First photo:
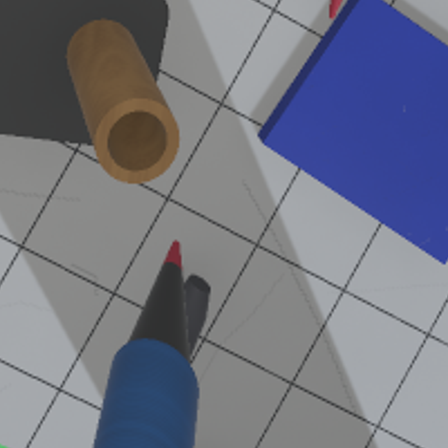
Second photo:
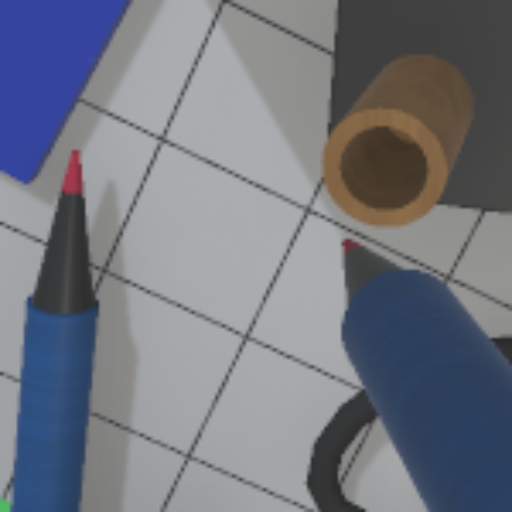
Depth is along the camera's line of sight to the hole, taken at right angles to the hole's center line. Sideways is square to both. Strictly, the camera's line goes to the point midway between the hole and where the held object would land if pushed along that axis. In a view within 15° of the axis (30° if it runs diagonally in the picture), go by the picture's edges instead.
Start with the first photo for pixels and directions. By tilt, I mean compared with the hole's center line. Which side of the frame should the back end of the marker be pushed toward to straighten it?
Right
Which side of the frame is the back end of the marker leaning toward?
Left
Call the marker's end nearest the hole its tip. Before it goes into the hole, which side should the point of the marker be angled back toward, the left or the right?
It should be angled back toward the left.
